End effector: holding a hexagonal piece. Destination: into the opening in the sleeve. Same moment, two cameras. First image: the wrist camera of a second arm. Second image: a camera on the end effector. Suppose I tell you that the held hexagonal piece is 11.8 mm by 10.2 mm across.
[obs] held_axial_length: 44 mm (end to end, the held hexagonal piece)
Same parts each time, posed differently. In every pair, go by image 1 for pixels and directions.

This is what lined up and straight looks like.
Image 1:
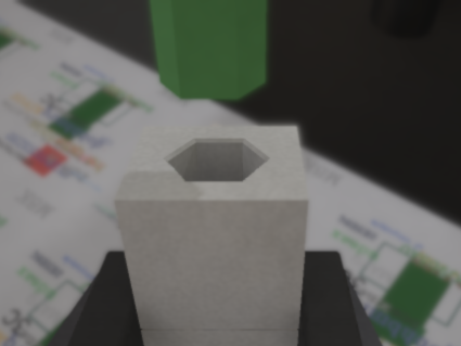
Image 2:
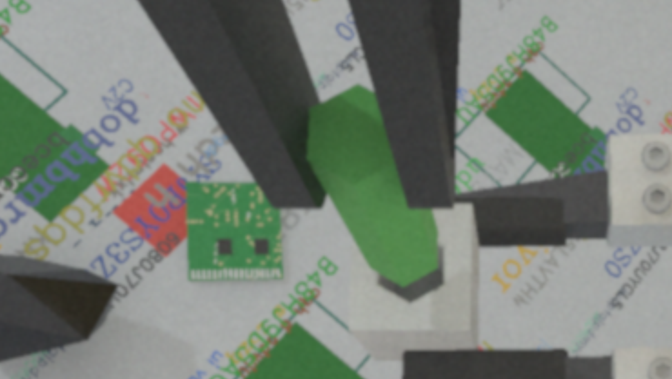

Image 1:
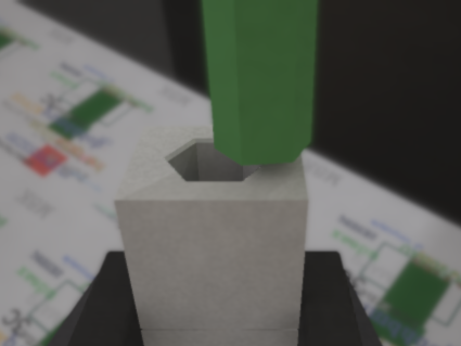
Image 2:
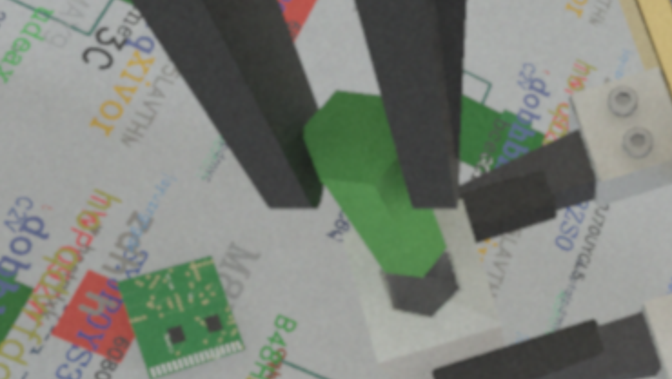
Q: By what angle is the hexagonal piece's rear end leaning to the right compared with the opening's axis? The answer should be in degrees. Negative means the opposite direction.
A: -2

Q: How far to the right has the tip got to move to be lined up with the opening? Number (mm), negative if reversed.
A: -5.7

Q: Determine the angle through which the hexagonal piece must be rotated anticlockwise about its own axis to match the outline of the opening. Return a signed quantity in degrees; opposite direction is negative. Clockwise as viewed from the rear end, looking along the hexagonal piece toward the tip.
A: -5

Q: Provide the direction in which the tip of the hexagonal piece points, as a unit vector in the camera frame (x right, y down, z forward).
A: [0.03, 0.79, 0.61]

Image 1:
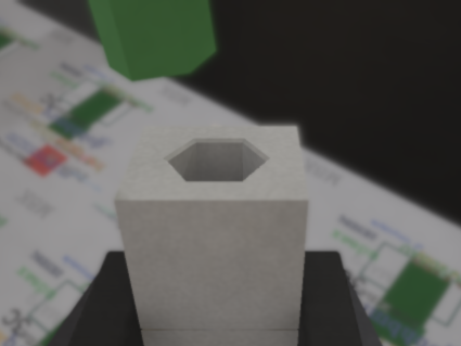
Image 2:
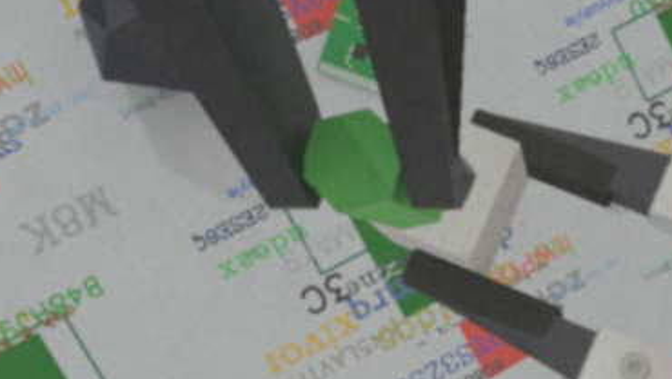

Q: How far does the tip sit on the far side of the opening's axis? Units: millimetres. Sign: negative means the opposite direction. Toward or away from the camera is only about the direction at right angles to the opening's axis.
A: 0.9

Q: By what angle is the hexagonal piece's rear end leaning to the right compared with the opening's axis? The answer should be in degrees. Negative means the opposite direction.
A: -7

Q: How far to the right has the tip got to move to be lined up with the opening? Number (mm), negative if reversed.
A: 5.2

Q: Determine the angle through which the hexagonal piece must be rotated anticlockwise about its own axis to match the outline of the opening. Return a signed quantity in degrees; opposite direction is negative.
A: -6

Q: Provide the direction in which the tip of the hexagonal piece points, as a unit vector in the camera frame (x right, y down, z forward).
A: [0.11, 0.73, 0.68]

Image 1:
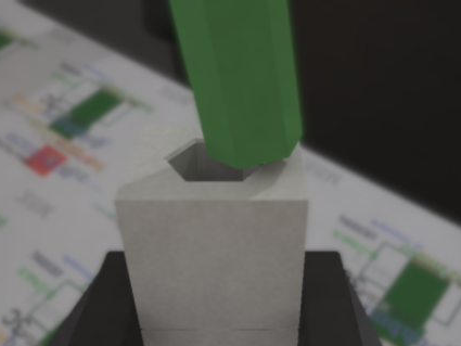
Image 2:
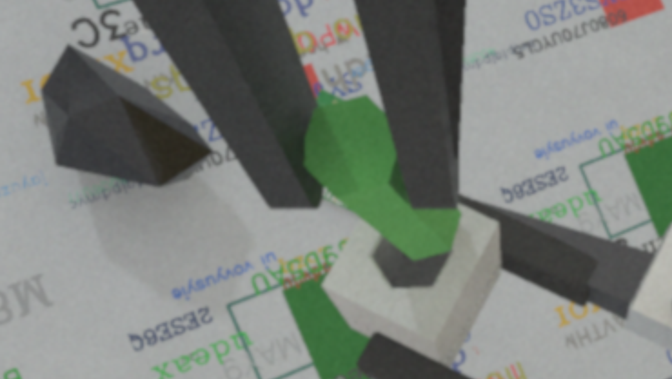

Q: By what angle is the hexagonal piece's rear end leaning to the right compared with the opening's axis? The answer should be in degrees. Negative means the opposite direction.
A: -10

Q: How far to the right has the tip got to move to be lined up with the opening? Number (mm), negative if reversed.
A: -4.8

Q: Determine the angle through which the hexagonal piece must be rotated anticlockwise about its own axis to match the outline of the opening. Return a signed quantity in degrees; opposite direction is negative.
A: -11

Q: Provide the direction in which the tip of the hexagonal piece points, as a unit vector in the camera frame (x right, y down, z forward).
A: [0.17, 0.78, 0.61]
